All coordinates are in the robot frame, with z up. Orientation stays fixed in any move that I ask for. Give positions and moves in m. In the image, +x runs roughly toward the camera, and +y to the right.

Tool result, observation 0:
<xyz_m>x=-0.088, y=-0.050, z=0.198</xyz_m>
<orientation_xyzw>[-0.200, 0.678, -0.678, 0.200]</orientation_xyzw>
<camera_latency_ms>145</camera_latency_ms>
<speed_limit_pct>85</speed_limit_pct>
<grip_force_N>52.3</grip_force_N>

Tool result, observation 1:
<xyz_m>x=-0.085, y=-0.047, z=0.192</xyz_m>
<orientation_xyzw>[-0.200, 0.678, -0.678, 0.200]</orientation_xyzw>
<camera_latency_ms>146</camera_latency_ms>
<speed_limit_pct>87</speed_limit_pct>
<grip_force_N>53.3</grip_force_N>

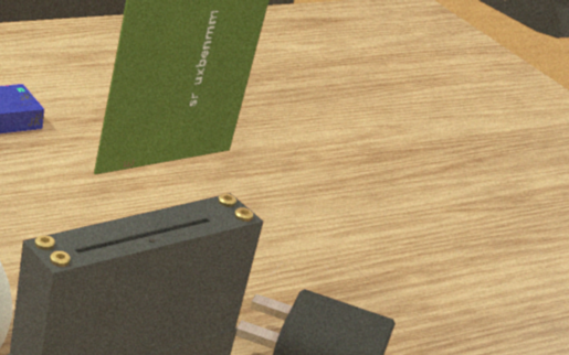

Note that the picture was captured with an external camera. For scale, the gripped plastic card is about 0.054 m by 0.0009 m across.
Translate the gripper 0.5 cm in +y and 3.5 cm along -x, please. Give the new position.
x=-0.120, y=-0.042, z=0.192
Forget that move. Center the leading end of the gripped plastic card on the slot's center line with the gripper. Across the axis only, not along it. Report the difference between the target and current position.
x=-0.012, y=0.000, z=0.000
